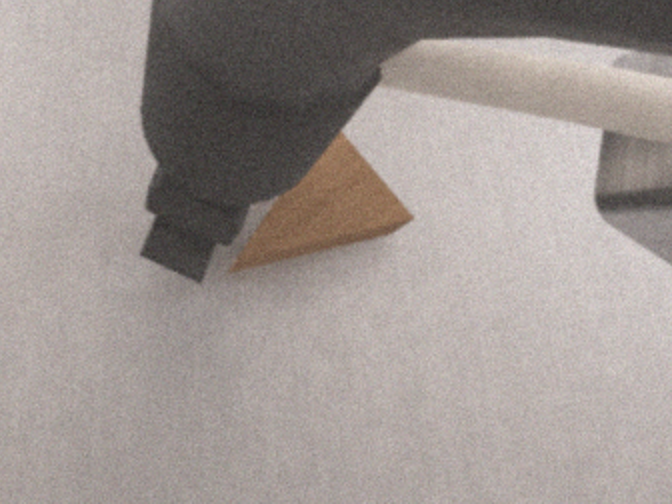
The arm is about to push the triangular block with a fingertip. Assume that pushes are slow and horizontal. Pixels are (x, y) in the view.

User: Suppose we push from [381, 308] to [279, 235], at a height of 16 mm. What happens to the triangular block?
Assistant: It slides, and turns clockwise by about 35° (seen from above).
